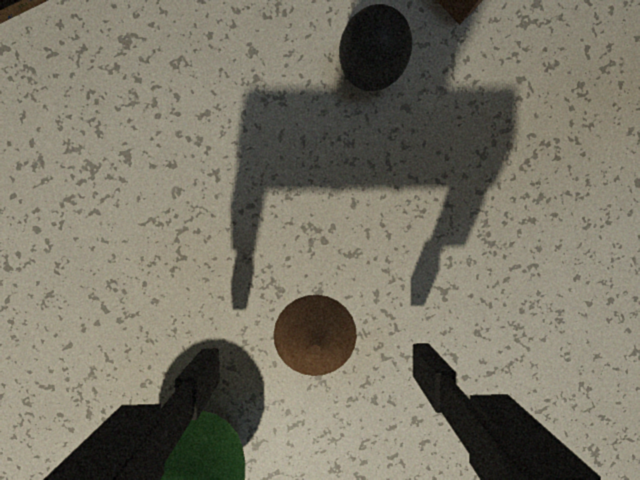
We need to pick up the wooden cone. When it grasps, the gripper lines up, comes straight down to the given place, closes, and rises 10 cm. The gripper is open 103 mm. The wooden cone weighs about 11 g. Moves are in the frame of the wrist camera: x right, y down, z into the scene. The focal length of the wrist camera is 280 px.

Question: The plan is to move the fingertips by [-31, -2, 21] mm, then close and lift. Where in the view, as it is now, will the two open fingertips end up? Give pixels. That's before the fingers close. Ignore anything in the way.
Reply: [182, 345] and [351, 341]

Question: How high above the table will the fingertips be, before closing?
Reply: 14 mm

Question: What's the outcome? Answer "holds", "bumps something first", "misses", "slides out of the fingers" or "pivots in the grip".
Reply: slides out of the fingers

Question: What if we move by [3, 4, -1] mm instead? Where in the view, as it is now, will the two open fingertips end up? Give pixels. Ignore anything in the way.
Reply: [225, 374] and [418, 369]

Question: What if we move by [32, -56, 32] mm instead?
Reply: [286, 256] and [444, 253]

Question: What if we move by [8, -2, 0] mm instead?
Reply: [234, 362] and [426, 357]

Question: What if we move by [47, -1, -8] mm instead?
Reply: [308, 369] and [509, 364]

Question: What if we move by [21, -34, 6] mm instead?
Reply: [262, 299] and [447, 295]

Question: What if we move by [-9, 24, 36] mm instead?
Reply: [225, 377] and [381, 373]
